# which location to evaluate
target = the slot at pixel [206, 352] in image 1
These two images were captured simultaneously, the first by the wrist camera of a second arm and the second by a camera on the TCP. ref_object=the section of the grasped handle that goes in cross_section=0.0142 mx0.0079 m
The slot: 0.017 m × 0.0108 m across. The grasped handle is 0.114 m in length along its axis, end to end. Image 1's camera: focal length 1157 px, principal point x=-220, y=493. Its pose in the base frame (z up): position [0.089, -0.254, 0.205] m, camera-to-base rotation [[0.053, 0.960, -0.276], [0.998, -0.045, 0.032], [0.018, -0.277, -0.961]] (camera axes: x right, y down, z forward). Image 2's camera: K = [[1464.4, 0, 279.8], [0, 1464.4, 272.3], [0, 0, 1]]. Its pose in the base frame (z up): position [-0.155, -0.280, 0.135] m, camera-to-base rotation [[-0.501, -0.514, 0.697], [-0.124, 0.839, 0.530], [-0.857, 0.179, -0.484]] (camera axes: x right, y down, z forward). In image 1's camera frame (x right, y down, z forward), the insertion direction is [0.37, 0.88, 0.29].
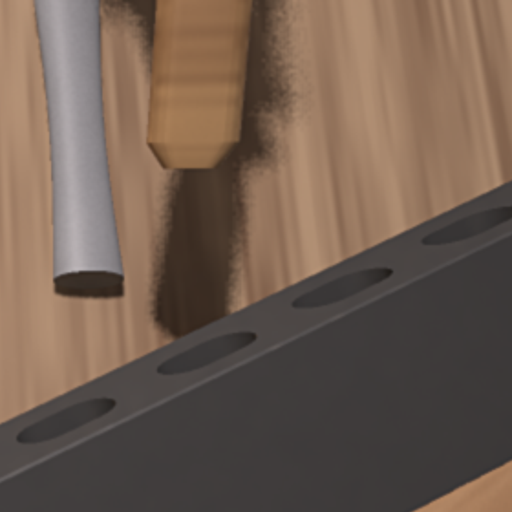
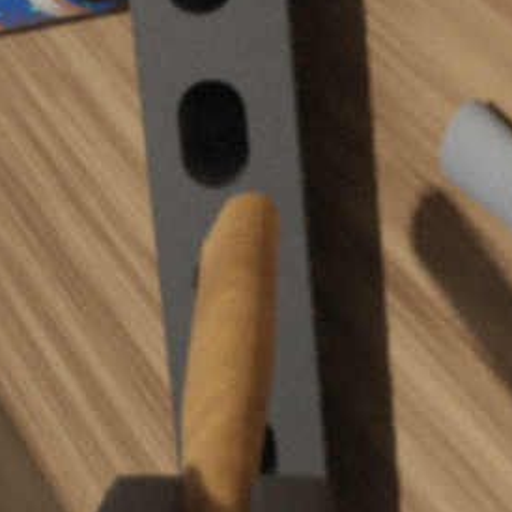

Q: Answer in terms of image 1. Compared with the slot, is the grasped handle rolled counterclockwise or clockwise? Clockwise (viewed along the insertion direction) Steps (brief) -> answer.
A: Across its leading end, its midline runs from x=163, y=168 to x=218, y=168
Matched to the slot, that would run from x=167, y=168 to x=213, y=168
So it's rolled about 31° clockwise
So: Clockwise
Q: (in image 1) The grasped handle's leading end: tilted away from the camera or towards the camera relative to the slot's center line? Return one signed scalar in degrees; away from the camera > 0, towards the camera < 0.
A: -9
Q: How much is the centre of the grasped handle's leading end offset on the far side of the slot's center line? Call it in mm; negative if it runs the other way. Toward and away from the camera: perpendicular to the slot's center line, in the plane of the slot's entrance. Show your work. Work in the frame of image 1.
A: Leading end at x=190, y=168, slot at x=206, y=352
Gap along the axis ≈ 28.0 mm
Pushed straight in, it lands at x=235, y=329
Its miss has a component of 14.8 px away from the camera
Scale that way ≈ 1.75 px/mm
Offset = 14.8 / 1.75 = 8.5 mm
So: 8.5
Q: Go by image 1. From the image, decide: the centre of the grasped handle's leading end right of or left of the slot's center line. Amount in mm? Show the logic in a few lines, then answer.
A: Leading end at x=190, y=168, slot at x=206, y=352
Gap along the axis ≈ 28.0 mm
Pushed straight in, it lands at x=235, y=329
Its miss has a component of 34.3 px right
Scale that way ≈ 6.5 px/mm
Offset = 34.3 / 6.5 = 5.3 mm
So: Right, 5.3 mm
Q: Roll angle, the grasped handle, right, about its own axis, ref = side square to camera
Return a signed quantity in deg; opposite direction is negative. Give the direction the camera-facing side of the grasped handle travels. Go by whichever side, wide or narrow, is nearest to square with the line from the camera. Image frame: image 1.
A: 3
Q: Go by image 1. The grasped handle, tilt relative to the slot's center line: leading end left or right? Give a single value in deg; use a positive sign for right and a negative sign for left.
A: -20
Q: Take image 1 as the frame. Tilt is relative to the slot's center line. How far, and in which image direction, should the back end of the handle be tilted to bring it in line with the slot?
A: 20° to the left
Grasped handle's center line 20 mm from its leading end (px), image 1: x=201, y=36
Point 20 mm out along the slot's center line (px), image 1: x=172, y=237
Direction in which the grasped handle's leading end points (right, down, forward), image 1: [0.01, 0.96, 0.26]
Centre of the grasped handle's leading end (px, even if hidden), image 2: x=242, y=220
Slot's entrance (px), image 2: x=213, y=134
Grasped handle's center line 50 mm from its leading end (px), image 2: x=221, y=462
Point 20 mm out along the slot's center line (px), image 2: x=206, y=151
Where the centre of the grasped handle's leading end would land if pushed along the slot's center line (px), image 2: x=247, y=188
